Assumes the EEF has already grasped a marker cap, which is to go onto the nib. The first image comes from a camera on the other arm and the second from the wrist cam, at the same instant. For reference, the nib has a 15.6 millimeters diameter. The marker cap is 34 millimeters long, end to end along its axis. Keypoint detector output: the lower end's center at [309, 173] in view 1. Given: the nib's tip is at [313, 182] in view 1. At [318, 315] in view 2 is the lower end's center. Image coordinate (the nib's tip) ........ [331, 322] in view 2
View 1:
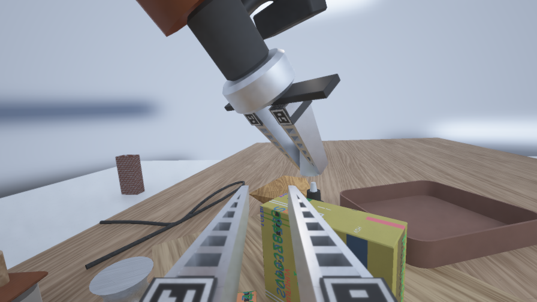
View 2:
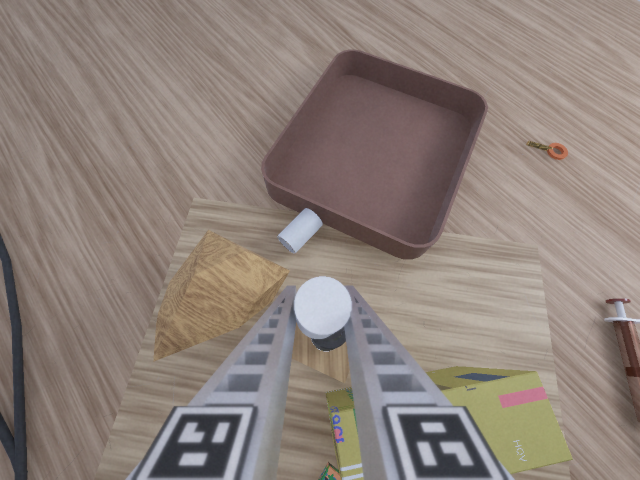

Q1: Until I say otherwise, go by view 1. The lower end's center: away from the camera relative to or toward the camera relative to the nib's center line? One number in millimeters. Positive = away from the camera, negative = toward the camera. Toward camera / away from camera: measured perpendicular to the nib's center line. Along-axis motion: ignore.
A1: 6.3

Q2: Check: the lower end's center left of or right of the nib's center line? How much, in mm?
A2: 3.6 mm left

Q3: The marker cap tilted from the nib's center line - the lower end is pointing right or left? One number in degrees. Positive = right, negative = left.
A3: -2

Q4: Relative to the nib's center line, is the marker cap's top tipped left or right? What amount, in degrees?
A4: 2° right
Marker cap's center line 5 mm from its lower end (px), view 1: [309, 169]
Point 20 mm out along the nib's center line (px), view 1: [312, 163]
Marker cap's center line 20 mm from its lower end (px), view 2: [320, 309]
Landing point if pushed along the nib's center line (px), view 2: [317, 318]
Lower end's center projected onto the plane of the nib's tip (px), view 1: [309, 180]
